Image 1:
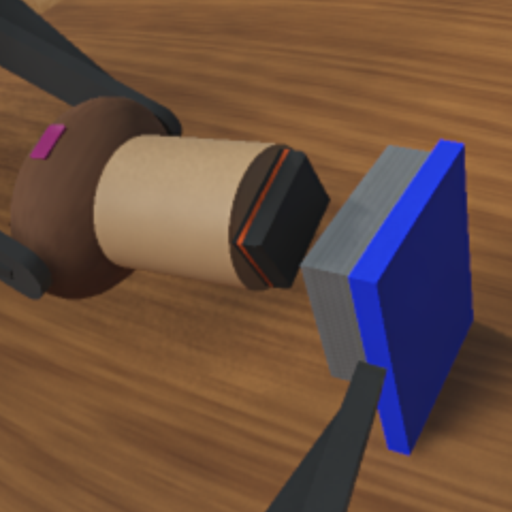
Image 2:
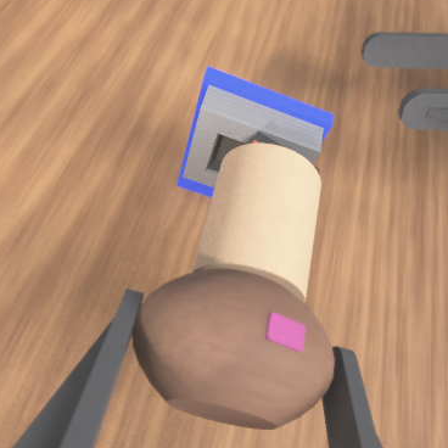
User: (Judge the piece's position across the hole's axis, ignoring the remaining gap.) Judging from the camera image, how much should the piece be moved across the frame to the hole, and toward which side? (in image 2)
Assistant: 8 mm toward the left

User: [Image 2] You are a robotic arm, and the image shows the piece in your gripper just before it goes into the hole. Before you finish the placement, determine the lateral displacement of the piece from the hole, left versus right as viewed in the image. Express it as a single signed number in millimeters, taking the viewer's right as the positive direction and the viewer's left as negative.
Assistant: +8 mm

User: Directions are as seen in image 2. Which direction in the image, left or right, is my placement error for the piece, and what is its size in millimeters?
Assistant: Right, 8 mm

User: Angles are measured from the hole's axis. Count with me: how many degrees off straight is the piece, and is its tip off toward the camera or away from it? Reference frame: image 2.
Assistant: 4.0 degrees, toward the camera.

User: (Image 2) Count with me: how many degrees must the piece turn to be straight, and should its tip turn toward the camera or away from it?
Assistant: 4.0 degrees, away from the camera.

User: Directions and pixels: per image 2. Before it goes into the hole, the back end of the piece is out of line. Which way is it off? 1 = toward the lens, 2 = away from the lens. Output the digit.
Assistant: 2

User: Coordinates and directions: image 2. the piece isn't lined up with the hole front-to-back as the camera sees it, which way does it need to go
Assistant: back, away from the camera

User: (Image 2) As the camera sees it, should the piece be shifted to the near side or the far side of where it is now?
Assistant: the far side

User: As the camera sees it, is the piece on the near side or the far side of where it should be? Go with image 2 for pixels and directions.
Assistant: the near side

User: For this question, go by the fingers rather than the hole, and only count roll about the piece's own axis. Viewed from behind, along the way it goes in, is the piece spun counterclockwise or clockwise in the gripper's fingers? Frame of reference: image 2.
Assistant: clockwise

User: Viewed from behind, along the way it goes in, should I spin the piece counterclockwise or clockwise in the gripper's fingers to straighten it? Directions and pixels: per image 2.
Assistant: counterclockwise

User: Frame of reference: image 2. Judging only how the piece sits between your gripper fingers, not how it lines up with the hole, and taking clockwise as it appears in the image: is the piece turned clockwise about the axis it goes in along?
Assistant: Yes

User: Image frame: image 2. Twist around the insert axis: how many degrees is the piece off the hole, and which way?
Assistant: 15.8°, clockwise

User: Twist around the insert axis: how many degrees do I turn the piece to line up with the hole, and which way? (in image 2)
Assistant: 15.8°, counterclockwise

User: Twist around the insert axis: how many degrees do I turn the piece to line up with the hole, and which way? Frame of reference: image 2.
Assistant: 15.8°, counterclockwise
